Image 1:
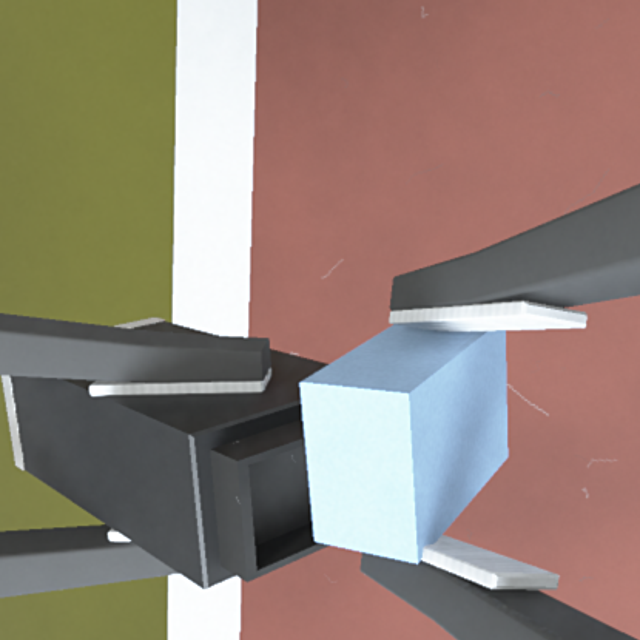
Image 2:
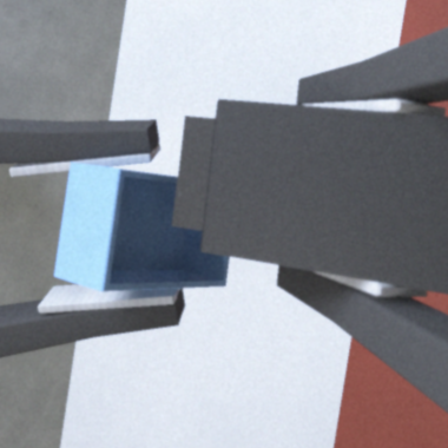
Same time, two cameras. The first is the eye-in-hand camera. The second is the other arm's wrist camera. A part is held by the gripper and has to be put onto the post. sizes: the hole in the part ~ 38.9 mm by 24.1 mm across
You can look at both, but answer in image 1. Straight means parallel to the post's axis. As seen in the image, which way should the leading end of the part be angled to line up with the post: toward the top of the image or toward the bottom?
top
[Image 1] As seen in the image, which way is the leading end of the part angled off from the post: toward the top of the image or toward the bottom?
bottom
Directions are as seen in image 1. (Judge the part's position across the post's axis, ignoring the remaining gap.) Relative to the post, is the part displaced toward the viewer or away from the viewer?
Toward the viewer
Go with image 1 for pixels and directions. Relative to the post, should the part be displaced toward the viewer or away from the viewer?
Away from the viewer
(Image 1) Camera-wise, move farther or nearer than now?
Farther
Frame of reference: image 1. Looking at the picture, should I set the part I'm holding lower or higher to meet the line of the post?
lower
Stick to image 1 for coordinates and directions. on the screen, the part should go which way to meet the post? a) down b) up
a
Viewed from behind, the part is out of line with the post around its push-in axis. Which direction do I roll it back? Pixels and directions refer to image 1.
Clockwise
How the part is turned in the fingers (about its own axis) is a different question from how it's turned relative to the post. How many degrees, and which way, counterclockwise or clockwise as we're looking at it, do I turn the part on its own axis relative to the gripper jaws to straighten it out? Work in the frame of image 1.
22 degrees clockwise
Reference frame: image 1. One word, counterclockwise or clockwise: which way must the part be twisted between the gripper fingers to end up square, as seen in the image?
clockwise
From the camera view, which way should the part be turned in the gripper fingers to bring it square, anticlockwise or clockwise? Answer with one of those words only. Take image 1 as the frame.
clockwise
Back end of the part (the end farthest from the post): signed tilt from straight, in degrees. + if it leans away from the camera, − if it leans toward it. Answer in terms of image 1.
16°
